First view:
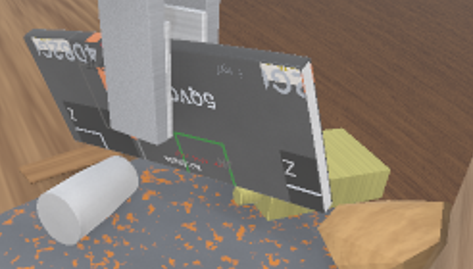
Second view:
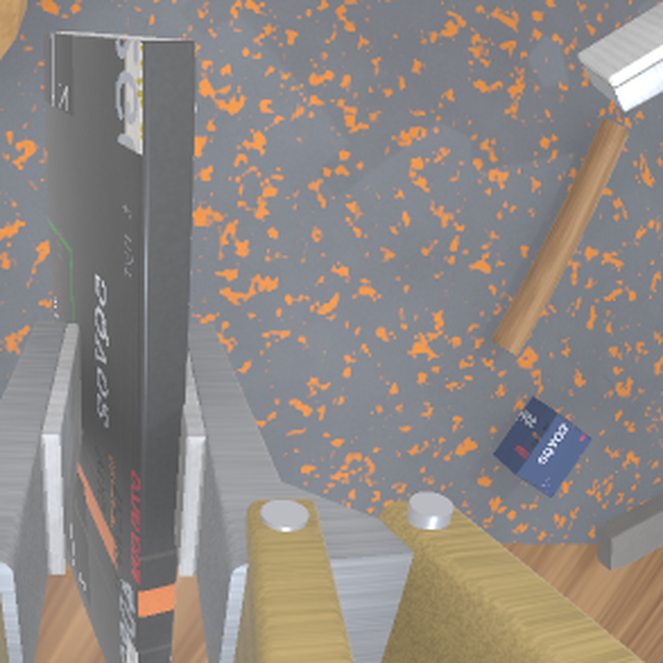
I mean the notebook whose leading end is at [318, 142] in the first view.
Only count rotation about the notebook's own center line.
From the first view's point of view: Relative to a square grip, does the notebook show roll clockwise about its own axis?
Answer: No
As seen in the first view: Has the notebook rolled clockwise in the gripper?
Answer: No
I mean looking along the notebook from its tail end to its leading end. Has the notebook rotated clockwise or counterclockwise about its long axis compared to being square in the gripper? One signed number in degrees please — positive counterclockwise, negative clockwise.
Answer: -18
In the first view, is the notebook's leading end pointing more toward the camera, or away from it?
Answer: Toward
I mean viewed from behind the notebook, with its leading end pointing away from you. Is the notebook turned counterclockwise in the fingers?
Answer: No
